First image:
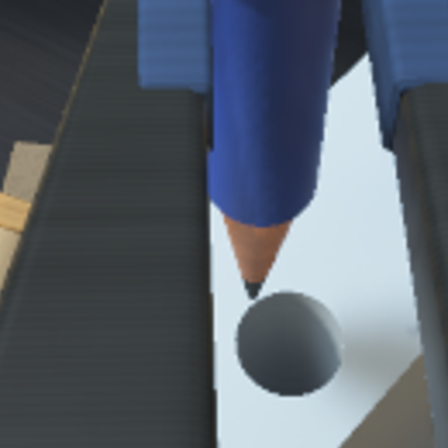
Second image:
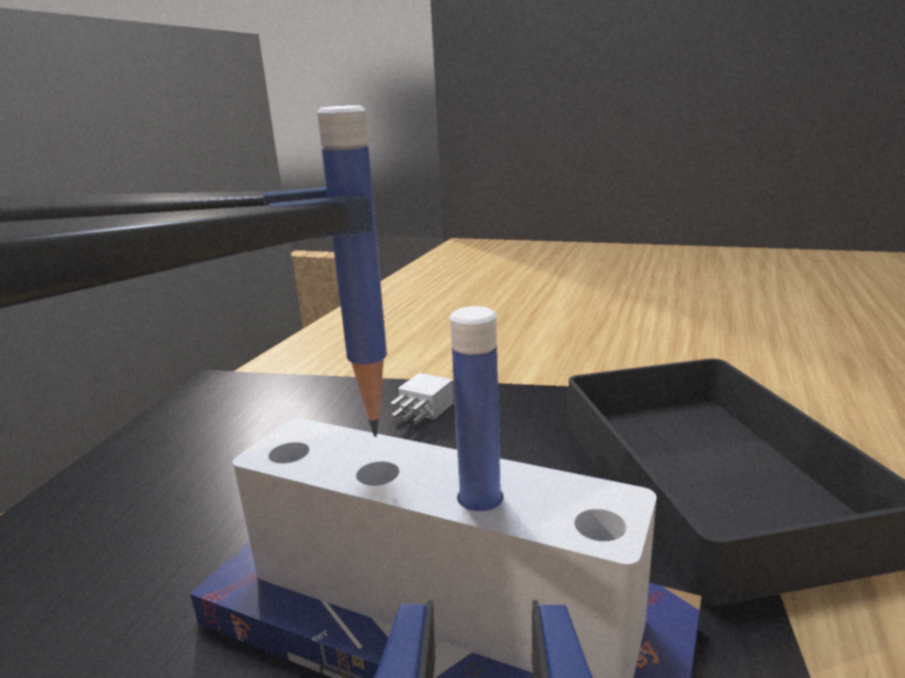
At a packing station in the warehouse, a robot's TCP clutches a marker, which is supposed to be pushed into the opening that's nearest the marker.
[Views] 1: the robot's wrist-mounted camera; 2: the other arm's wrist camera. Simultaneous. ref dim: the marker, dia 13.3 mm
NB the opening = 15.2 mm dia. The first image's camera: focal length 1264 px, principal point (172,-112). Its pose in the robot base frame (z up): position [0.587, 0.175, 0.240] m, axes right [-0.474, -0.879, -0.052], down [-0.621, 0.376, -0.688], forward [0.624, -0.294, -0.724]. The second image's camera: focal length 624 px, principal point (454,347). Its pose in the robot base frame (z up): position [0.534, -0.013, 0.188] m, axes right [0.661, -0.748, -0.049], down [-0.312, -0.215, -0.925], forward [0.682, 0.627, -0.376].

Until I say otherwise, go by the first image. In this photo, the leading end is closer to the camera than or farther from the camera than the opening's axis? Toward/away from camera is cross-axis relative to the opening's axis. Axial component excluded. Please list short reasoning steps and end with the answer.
The first image: leading end at (252,295), opening at (289,342)
The second image: leading end at (375,436), opening at (377,473)
Let g be the gap along the axis, d the offset away from the first image's camera, and s the offset to the right in the first image
s ≈ -5.1 mm
In the first image it looks 5.6 mm out along the axis: 0.4 g + 0.91 d + 0.03 s = 5.6
In the second image it looks 12.6 mm out along the axis: 0.84 g + 0.06 d - 0.54 s = 12.6
Solving: g = 11.6 mm, d = 1.2 mm
=> farther
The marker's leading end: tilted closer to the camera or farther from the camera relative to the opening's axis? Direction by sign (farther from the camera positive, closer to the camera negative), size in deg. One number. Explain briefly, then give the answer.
If it were straight, the marker would be seen about 26° from end-on
It's seen about 26° from end-on
Its back end leans 26 - 26 = 0°
=> 0
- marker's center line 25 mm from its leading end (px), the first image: (258,200)
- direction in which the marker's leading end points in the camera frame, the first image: [0.02, 0.69, 0.73]
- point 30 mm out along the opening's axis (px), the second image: (369,395)
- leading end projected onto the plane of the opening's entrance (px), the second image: (378,464)
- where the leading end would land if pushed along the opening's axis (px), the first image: (253,332)
